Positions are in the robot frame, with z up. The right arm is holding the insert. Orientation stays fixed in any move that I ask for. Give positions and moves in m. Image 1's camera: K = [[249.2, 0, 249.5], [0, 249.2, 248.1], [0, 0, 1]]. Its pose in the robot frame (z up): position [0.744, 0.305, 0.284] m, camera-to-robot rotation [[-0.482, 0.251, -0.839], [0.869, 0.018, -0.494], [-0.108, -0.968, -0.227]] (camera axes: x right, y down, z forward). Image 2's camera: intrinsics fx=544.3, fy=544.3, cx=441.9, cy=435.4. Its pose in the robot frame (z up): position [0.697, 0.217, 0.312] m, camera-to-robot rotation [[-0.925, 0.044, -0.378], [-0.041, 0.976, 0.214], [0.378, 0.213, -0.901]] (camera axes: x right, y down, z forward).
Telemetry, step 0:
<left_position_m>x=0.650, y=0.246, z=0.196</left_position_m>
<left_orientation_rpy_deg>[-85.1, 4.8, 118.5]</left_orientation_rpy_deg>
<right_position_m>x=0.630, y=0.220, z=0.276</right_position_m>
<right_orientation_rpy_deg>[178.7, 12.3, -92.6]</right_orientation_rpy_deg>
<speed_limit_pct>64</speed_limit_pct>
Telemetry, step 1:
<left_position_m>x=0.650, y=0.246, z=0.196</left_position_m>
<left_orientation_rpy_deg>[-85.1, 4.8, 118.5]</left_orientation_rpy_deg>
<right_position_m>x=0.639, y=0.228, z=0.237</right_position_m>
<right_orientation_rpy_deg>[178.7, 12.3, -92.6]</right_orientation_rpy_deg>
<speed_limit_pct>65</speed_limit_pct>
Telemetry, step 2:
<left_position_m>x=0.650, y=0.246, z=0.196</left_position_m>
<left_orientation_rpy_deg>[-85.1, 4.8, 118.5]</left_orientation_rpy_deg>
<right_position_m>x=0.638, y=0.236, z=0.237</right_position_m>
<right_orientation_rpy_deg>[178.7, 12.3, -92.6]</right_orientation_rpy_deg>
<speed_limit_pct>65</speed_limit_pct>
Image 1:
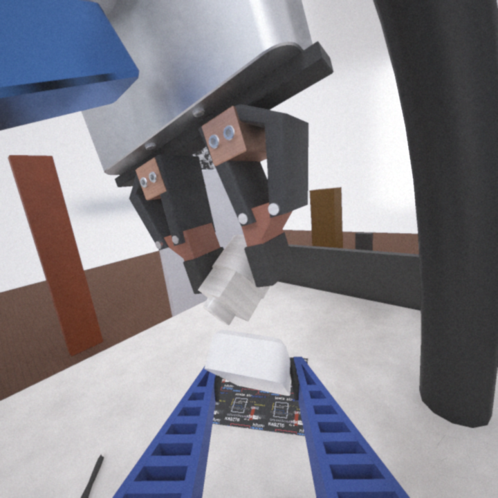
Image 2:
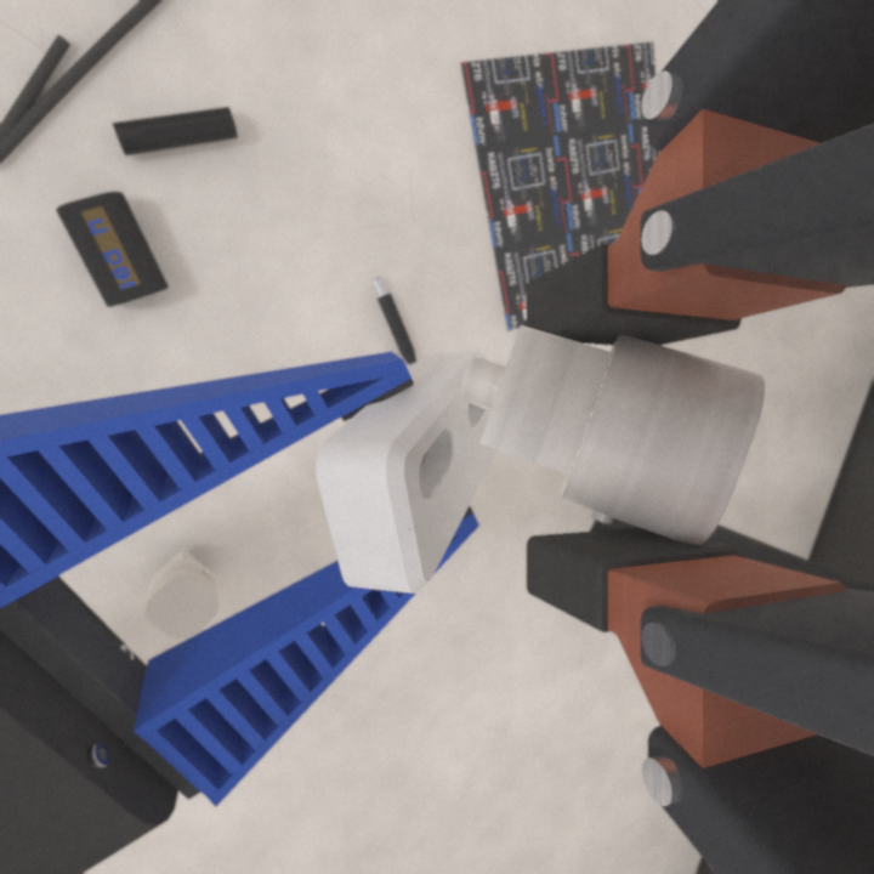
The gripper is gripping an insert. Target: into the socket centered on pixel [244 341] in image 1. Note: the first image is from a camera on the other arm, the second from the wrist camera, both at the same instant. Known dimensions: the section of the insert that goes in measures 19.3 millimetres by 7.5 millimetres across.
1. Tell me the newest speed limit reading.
65%
